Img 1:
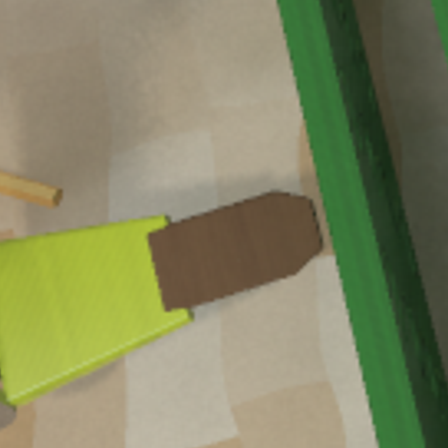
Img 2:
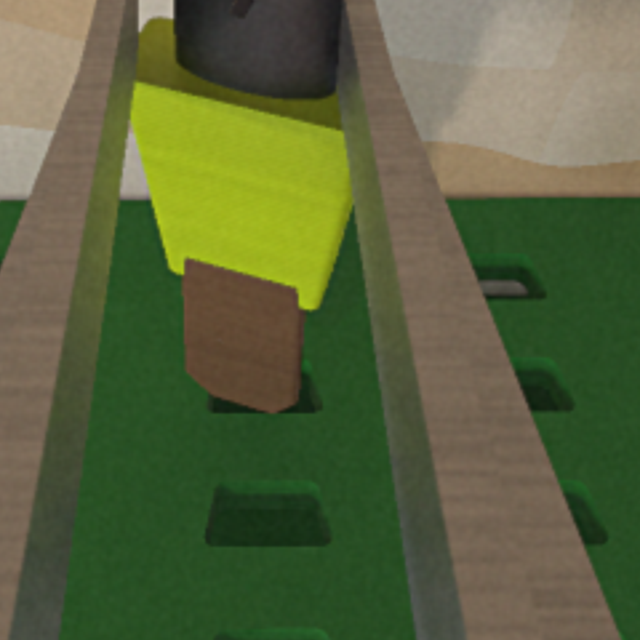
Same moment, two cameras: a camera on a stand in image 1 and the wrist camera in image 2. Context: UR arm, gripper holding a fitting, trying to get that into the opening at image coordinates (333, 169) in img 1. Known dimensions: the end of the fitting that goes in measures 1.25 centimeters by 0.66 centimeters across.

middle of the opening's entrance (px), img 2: (267, 513)
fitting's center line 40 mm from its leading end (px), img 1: (41, 311)
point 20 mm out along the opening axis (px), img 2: (270, 398)
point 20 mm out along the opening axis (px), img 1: (194, 214)

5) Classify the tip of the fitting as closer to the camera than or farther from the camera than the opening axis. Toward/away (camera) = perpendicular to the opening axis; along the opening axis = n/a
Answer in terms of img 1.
farther

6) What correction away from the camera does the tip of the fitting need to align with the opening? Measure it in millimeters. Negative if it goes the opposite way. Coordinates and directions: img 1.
-9.6
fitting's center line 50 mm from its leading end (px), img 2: (255, 39)

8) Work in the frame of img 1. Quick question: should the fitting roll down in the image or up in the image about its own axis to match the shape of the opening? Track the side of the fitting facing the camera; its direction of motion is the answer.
up

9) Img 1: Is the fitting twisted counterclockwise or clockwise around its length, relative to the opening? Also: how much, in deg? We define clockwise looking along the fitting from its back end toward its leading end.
clockwise, 19.3°

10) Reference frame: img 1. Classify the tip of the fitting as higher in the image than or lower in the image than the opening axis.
lower

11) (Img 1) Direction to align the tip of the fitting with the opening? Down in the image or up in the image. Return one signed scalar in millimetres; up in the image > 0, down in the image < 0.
6.7
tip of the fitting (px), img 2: (248, 388)
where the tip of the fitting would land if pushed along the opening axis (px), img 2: (247, 415)
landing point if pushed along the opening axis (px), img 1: (350, 213)
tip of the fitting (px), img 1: (317, 223)

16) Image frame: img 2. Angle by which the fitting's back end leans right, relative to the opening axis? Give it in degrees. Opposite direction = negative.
0.4
